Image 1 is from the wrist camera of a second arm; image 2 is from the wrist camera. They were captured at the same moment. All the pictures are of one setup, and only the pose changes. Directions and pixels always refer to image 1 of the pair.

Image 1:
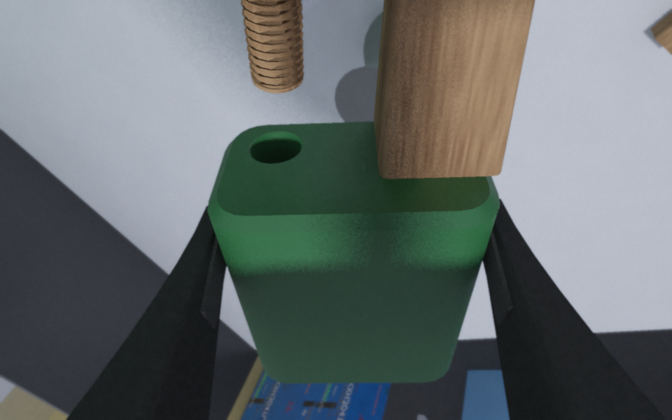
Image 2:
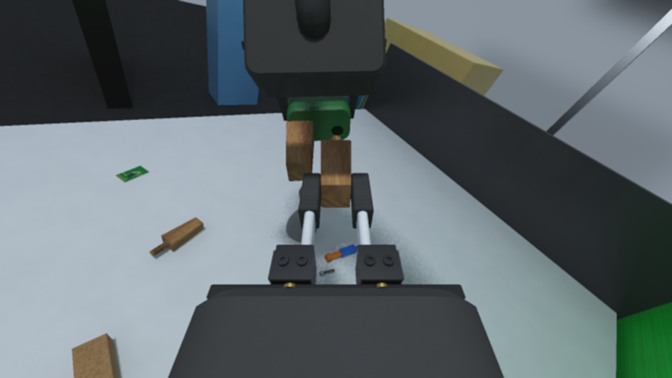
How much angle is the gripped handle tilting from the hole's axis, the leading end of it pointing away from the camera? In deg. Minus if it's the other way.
9

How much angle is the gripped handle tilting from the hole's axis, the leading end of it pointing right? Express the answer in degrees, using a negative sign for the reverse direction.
-3
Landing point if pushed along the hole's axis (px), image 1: (288, 146)
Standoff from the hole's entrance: 16 mm

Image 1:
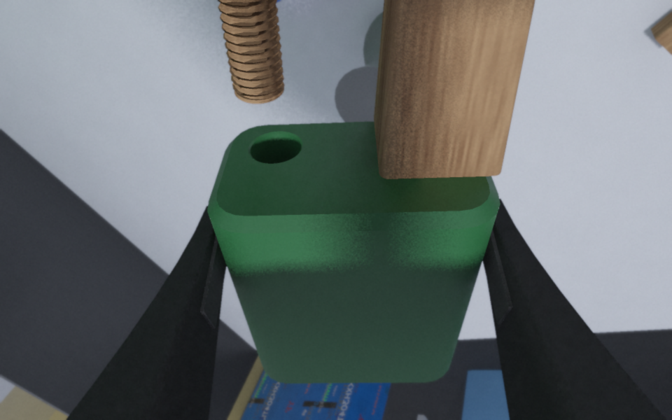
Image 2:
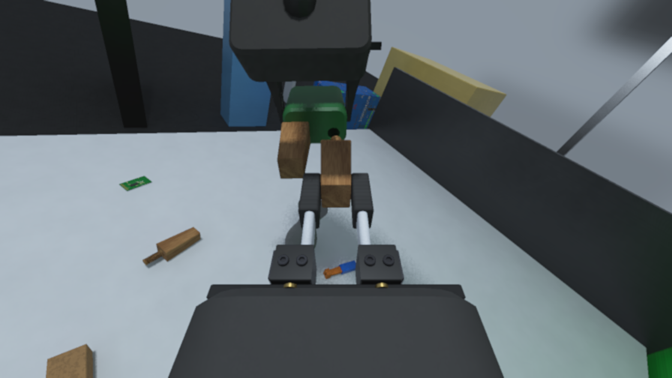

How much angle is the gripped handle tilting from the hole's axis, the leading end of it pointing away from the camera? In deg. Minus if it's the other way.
3

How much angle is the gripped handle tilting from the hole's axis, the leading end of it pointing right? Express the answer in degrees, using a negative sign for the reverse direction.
-2
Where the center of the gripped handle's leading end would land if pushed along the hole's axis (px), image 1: (269, 145)
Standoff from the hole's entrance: 13 mm

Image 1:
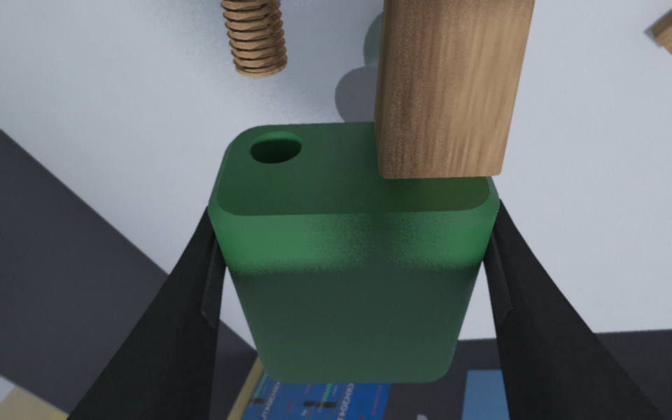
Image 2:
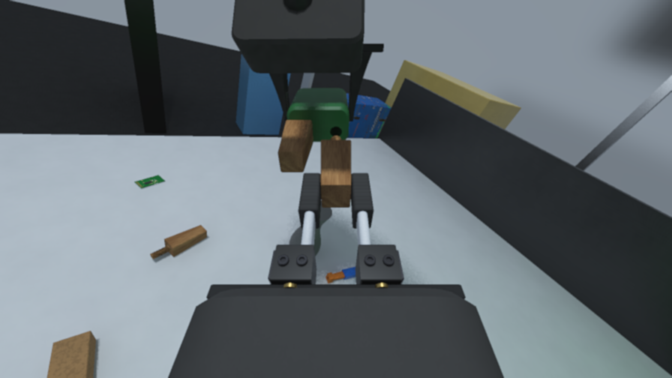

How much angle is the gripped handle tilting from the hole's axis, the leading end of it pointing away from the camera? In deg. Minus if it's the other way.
0

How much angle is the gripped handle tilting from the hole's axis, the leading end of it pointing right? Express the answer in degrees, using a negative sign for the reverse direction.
0
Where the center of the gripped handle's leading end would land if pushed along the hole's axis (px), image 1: (275, 146)
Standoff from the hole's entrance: 18 mm

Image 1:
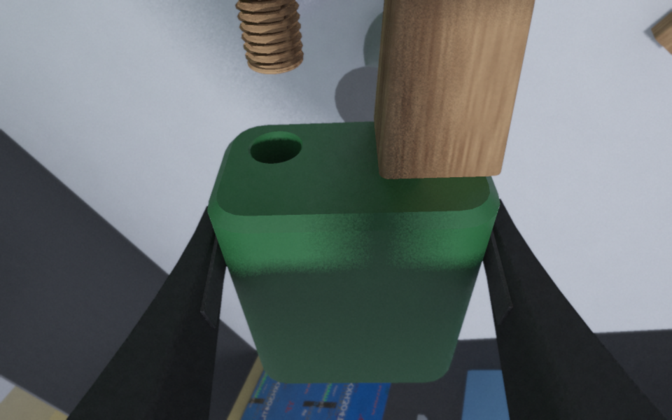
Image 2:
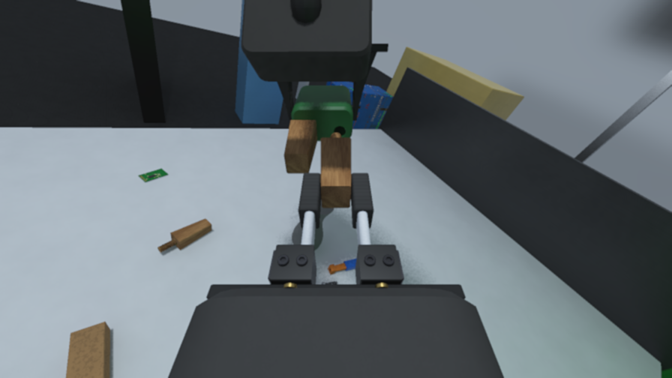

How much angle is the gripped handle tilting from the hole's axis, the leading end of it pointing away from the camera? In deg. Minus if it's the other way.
0

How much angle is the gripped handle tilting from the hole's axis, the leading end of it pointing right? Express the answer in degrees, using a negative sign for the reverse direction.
0
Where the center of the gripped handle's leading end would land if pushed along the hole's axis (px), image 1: (290, 159)
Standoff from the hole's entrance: 21 mm

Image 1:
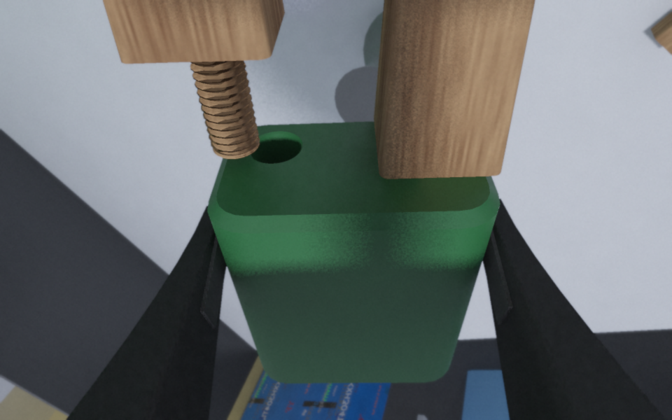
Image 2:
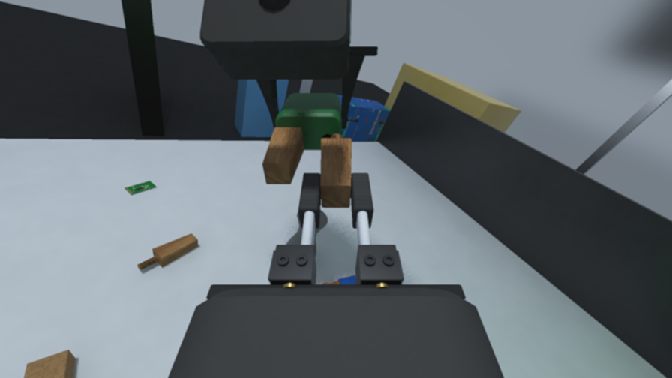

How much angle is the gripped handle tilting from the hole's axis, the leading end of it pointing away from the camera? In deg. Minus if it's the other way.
-2

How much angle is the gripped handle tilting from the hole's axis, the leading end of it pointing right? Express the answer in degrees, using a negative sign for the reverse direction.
-1
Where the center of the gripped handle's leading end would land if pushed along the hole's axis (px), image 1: (238, 154)
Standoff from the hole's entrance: 2 mm

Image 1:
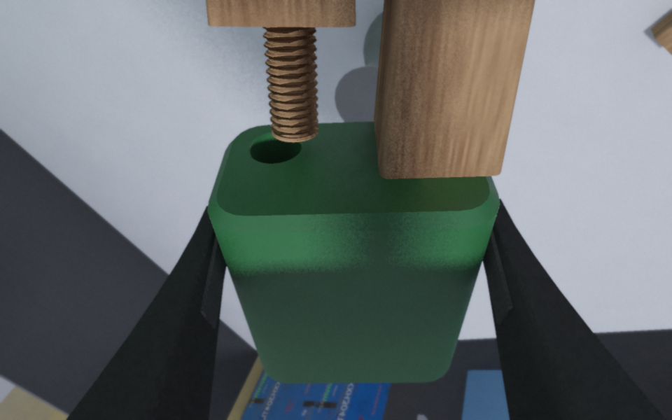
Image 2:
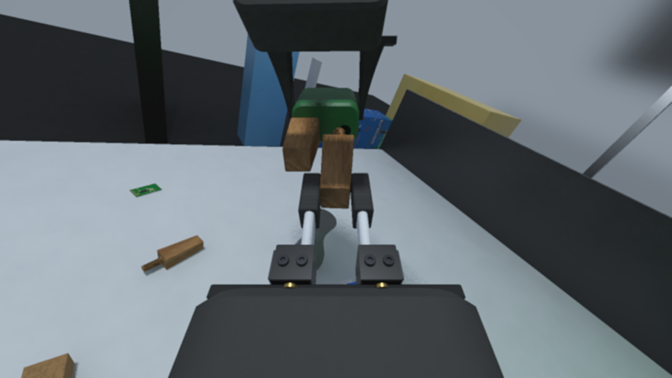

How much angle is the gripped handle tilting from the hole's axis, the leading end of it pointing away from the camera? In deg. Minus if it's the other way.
-10

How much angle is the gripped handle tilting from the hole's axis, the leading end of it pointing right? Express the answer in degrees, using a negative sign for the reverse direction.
-4
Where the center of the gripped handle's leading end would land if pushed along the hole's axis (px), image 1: (296, 146)
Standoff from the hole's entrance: 3 mm
